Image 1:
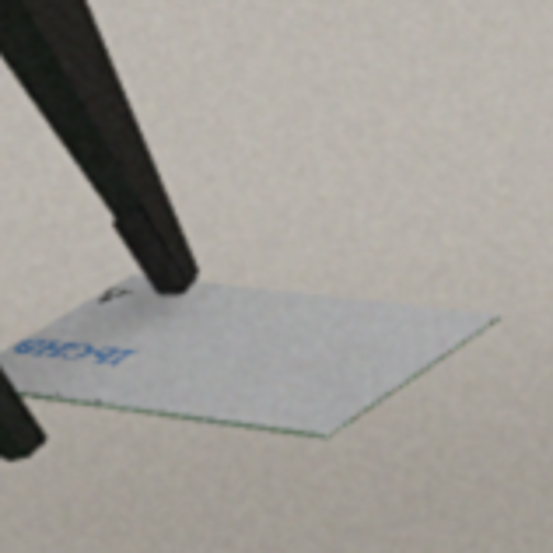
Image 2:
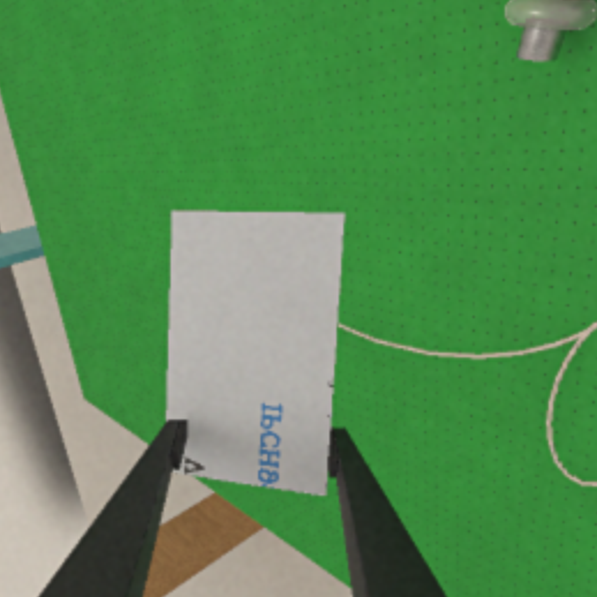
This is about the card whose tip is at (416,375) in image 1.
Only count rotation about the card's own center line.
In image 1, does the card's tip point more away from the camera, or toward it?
Toward

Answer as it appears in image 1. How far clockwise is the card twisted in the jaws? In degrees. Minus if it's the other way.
14
